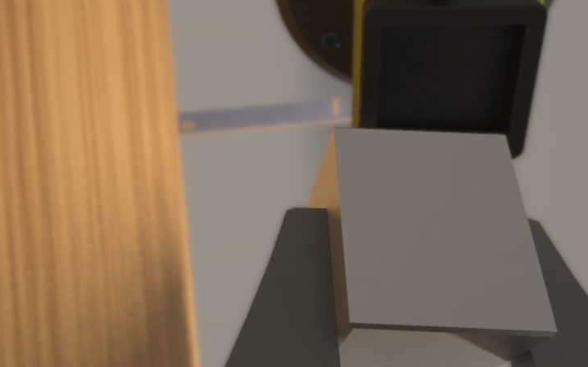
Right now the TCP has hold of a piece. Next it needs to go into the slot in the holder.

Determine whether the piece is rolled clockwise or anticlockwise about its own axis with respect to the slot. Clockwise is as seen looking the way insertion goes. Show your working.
Across its leading end, its midline runs from (321, 168) to (468, 174)
Matched to the slot, that would run from (320, 174) to (472, 168)
So it's rolled about 10° clockwise
Answer: Clockwise
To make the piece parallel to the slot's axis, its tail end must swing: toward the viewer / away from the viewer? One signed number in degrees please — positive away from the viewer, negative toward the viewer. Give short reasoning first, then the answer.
If it were straight, the piece would be seen about 31° from end-on
It's seen about 61° from end-on
Its tail end leans 61 - 31 = 30° away from the viewer, so its leading end points toward the viewer
Answer: -30
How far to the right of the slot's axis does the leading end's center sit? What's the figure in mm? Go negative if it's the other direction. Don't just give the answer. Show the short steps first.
Leading end at (395, 171), slot at (445, 87)
Gap along the axis ≈ 26.7 mm
Pushed straight in, it lands at (388, 96)
Its miss has a component of 58.0 px to the left
Scale that way ≈ 5.85 px/mm
Offset = 58.0 / 5.85 = 9.9 mm
Answer: -9.9
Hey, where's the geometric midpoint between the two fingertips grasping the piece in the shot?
(407, 217)
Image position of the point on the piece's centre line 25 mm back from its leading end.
(420, 345)
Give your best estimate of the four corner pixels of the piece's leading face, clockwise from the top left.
(336, 127), (499, 134), (443, 207), (310, 201)
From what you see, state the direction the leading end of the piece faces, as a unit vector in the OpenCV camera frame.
[0.04, -0.84, 0.54]
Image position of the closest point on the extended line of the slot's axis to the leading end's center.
(468, 163)
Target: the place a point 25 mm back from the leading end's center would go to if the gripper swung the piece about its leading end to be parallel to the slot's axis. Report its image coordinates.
(406, 287)
